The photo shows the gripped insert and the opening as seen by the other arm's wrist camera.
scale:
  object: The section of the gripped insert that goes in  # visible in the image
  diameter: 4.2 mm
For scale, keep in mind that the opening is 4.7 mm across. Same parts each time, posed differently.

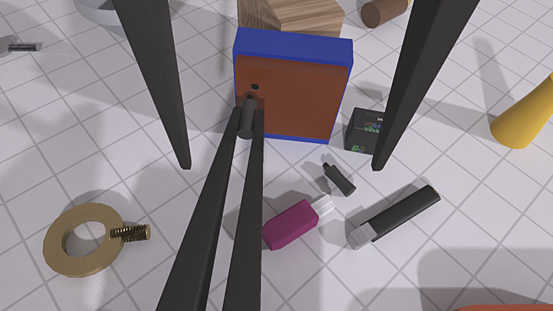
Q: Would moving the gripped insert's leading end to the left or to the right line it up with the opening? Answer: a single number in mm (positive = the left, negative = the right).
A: -1.5

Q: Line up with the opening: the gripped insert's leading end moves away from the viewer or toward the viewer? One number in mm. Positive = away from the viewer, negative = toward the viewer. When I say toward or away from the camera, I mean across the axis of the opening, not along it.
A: -3.1

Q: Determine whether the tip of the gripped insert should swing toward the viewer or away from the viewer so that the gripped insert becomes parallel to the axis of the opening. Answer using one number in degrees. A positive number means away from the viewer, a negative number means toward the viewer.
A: 0
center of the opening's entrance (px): (254, 87)

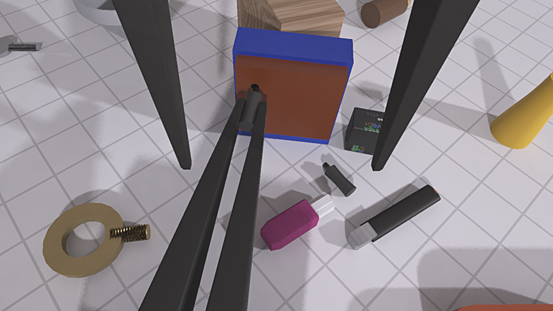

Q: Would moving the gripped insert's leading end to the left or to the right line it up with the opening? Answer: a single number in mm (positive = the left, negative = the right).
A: +1.3

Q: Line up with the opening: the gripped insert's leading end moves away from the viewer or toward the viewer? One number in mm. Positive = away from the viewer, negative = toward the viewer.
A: -0.2

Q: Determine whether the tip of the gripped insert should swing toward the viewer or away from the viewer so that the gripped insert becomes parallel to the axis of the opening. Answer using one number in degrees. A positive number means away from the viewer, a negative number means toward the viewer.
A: +3
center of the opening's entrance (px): (254, 87)

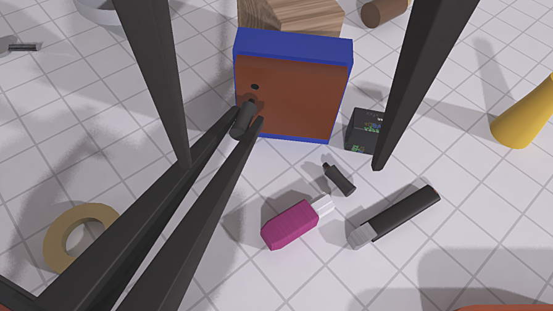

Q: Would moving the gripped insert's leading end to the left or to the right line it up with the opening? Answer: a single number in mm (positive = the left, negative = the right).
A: -0.2

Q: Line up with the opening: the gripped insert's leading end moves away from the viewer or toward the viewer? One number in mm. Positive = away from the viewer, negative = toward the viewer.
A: -3.0

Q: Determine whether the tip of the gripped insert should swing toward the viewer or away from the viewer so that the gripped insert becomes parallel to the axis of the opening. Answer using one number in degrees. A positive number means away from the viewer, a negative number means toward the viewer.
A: -4
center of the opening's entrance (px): (254, 87)

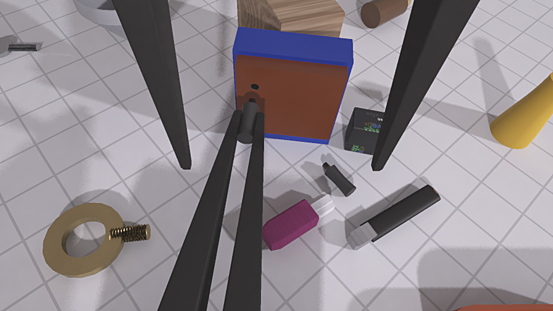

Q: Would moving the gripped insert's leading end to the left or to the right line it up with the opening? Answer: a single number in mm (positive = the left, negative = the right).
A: 0.0

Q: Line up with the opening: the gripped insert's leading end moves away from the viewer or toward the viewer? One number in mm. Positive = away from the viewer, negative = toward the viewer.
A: 0.0

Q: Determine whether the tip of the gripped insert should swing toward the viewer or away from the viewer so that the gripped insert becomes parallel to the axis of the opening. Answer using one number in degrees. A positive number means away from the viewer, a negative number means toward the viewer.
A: 0
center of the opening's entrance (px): (254, 87)
